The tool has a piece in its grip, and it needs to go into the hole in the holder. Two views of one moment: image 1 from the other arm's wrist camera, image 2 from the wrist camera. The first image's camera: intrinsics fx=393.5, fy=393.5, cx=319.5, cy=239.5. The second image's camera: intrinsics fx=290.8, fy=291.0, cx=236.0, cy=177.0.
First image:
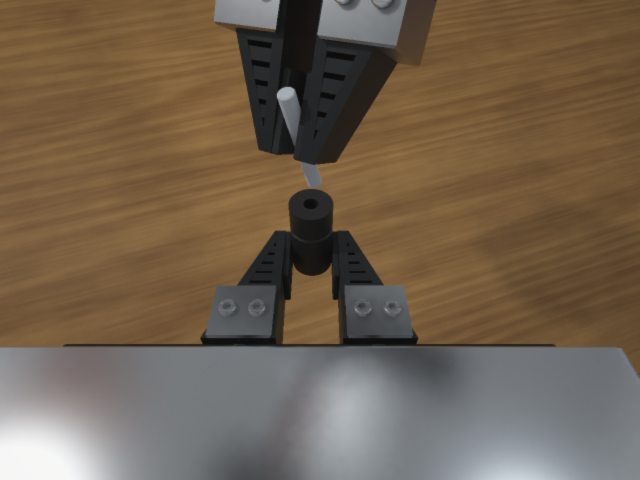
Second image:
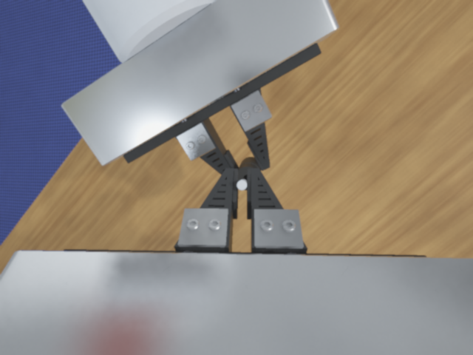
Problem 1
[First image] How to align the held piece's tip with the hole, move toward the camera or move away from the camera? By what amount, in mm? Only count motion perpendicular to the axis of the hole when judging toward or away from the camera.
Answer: 0.7 mm away
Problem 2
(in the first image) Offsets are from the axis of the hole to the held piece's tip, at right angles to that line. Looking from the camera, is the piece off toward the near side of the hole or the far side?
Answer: Near side
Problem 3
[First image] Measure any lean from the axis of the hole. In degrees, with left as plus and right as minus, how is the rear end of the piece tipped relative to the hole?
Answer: +11.0°
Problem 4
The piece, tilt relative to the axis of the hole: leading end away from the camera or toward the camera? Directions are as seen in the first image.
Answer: away
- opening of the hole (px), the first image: (310, 203)
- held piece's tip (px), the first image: (314, 182)
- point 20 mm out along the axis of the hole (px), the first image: (309, 149)
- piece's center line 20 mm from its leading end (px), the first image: (298, 132)
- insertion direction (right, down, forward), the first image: [0.00, 0.66, 0.75]
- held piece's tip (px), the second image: (243, 183)
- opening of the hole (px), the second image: (247, 178)
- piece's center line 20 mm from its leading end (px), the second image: (242, 184)
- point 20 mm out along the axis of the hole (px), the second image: (244, 189)
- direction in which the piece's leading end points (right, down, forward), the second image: [0.04, -0.01, 1.00]
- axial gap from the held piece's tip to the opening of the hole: 8.9 mm
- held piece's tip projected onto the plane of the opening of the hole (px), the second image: (244, 178)
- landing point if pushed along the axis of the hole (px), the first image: (315, 205)
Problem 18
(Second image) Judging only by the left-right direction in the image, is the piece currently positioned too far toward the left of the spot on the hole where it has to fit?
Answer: Yes
